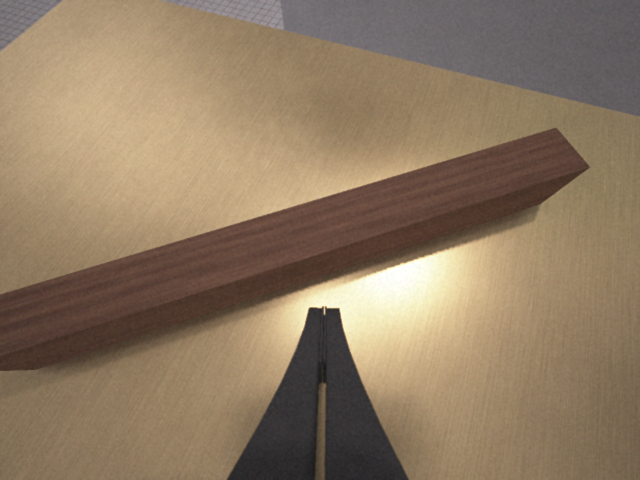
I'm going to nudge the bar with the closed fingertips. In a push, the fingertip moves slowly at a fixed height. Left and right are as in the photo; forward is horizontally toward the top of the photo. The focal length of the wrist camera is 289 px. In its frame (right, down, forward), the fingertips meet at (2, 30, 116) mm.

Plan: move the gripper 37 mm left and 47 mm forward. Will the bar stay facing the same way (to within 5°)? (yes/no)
no

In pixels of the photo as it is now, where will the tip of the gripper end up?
(244, 212)

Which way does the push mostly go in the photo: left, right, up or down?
up

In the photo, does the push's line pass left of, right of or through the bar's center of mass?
Left of it

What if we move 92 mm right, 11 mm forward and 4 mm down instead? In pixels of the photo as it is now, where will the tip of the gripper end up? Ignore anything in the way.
(542, 289)
